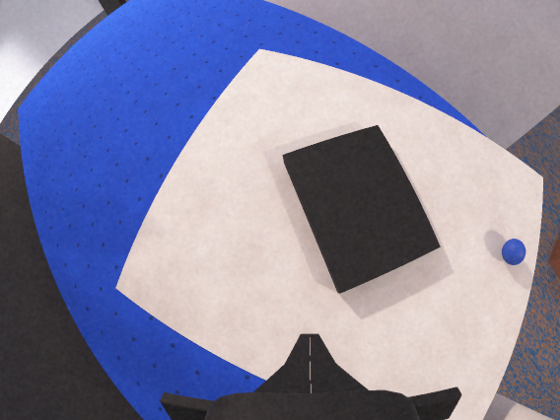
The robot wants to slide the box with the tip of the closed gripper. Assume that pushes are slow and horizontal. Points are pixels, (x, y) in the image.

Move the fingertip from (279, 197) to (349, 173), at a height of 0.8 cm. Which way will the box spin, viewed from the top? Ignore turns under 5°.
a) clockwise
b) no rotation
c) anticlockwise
a
